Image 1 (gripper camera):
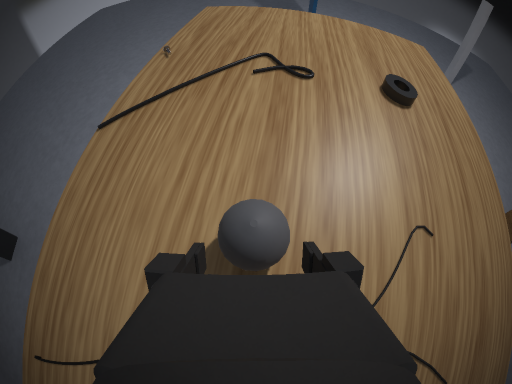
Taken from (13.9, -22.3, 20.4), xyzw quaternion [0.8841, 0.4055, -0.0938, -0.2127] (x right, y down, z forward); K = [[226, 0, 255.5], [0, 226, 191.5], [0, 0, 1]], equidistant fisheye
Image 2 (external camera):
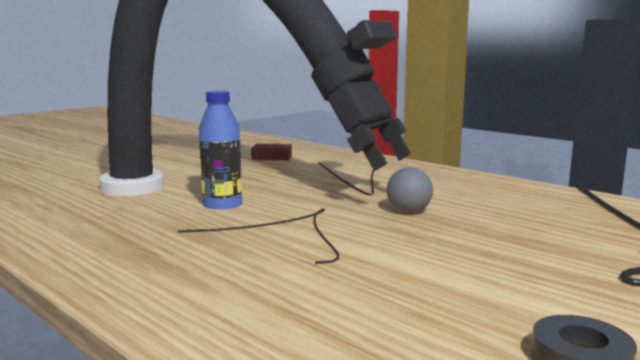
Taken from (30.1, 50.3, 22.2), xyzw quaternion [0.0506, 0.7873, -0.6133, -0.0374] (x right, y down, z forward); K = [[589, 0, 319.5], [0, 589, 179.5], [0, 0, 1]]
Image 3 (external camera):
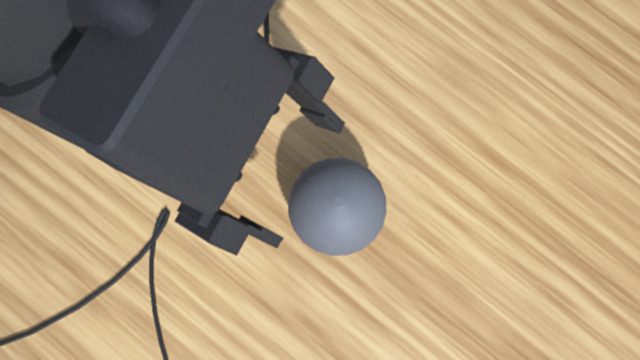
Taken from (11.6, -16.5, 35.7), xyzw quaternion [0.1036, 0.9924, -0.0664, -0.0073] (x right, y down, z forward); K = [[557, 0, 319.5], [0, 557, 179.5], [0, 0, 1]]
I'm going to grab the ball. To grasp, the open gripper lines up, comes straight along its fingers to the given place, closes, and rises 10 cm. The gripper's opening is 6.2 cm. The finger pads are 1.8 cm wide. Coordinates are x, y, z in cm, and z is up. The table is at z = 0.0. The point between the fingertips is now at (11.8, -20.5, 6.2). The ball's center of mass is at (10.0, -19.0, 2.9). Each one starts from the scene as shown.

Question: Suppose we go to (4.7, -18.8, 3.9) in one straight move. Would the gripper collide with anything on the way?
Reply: Yes.

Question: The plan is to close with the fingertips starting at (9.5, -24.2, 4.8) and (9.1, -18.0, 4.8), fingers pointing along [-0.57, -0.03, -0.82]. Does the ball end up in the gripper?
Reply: No.

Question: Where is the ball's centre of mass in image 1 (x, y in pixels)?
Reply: (253, 235)
